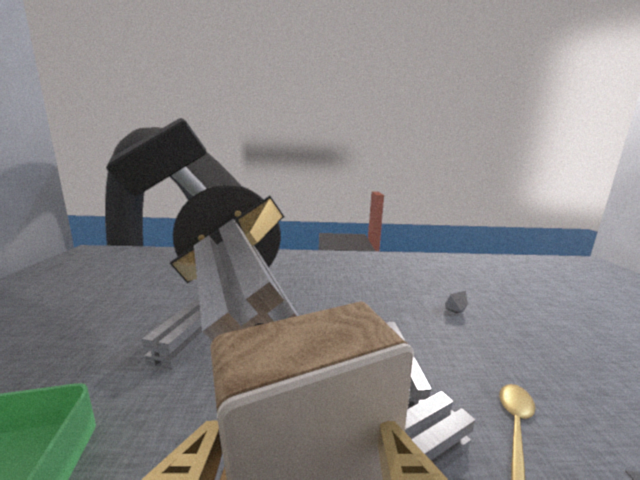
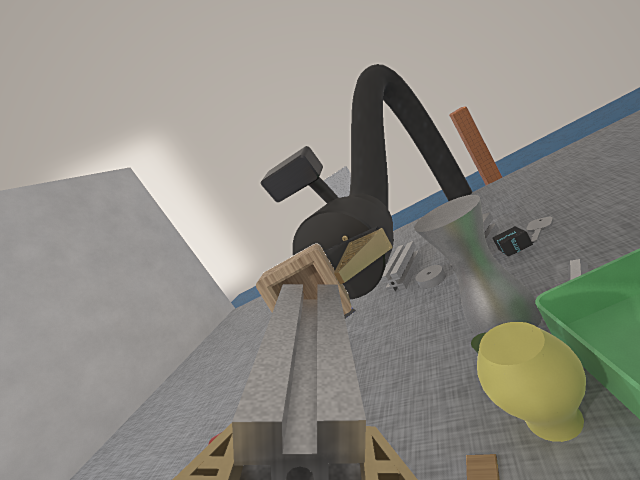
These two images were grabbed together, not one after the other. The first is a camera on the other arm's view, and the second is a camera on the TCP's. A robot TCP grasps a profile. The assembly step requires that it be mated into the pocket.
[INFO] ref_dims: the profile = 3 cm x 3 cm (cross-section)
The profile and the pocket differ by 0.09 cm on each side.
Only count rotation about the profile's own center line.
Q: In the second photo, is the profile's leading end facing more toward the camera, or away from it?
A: Away
